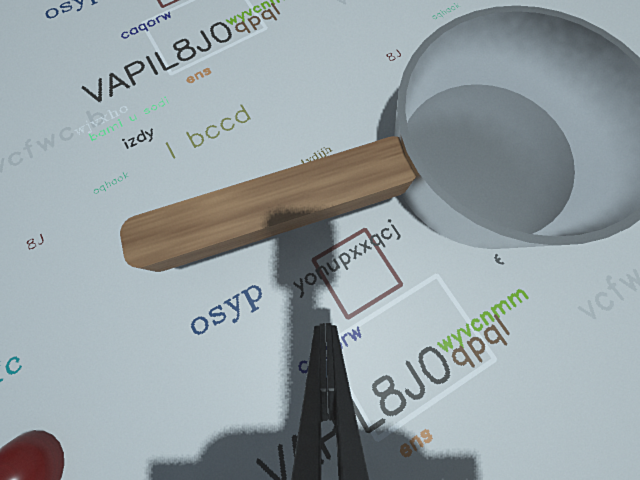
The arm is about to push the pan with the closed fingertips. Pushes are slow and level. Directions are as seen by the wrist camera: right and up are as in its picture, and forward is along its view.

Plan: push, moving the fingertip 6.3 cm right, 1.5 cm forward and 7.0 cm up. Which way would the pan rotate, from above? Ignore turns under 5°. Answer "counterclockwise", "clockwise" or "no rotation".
no rotation

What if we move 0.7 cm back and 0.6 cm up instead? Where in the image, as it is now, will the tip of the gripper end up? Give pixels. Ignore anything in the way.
(326, 326)

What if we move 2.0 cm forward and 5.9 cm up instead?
(324, 194)
